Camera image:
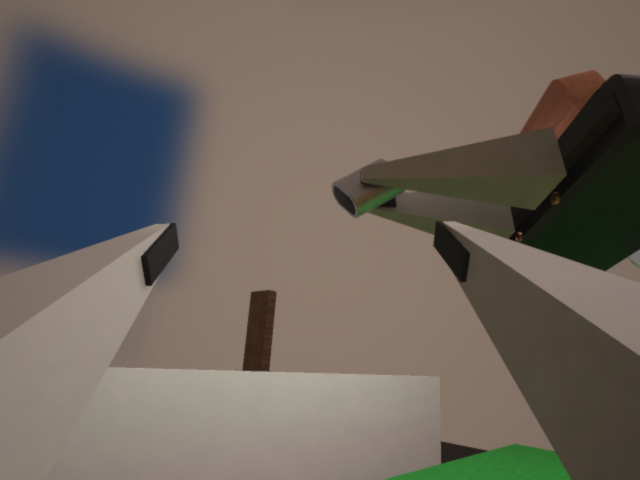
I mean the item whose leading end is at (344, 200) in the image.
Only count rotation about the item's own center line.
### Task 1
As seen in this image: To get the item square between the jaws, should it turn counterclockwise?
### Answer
No

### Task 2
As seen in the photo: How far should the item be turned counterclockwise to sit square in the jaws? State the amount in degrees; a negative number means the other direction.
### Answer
-20

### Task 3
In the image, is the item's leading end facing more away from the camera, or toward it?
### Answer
Toward

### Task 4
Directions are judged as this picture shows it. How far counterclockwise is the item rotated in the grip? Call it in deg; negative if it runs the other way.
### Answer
20

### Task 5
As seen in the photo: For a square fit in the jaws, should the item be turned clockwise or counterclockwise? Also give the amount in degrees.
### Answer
20 degrees clockwise
